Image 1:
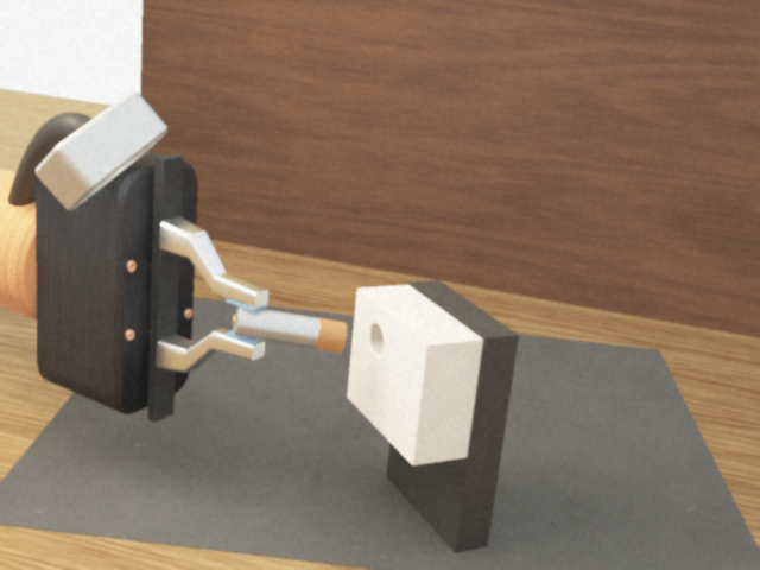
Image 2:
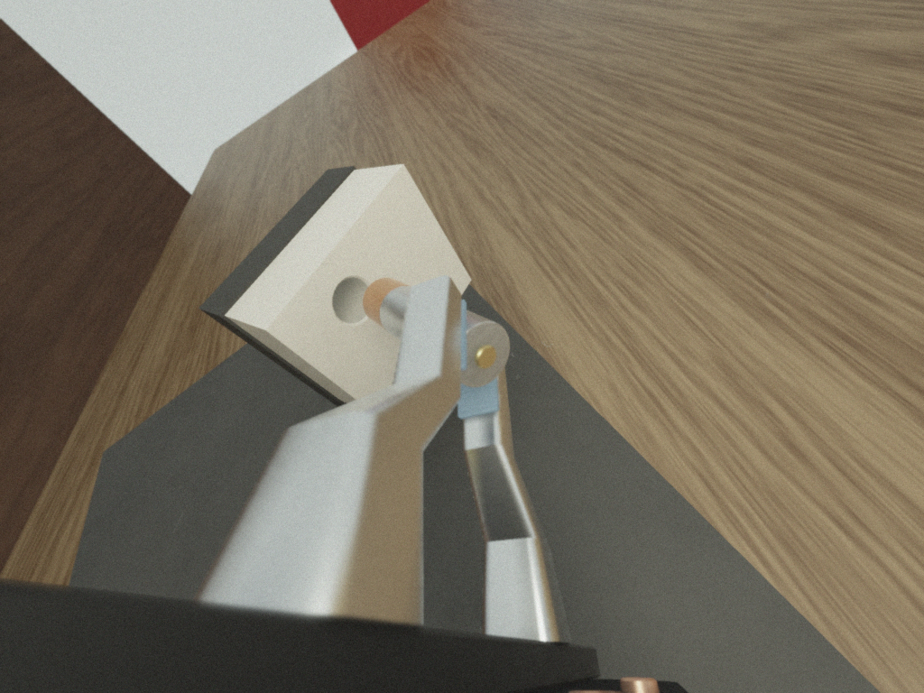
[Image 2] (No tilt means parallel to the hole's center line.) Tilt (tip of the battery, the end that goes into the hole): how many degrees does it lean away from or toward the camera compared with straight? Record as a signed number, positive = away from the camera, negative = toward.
15°

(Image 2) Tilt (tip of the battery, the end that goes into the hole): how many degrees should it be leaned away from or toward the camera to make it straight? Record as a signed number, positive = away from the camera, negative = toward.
-15°

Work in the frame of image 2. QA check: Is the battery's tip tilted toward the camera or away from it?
The tip is tilted 15° away from the camera.

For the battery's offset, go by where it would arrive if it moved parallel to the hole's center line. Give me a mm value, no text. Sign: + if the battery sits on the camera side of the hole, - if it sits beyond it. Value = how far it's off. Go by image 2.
2.0

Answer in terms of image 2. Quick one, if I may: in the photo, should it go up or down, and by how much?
Down, 1.9 mm

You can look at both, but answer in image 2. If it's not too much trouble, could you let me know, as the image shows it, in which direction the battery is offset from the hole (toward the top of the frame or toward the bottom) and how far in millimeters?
Toward the top of the frame, 1.9 mm

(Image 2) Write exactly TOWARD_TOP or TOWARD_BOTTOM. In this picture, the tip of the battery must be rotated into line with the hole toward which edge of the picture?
TOWARD_BOTTOM

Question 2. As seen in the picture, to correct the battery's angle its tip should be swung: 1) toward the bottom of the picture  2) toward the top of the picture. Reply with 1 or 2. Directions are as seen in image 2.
1
